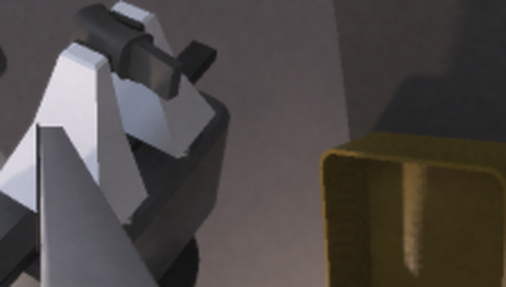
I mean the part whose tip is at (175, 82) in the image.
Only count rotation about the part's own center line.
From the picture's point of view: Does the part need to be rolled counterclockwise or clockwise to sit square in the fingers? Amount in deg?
11° counterclockwise
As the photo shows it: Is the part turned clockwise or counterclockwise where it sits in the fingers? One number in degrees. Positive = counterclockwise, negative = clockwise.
-11
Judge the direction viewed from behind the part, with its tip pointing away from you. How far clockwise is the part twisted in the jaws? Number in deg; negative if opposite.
-11
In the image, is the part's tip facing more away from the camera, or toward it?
toward
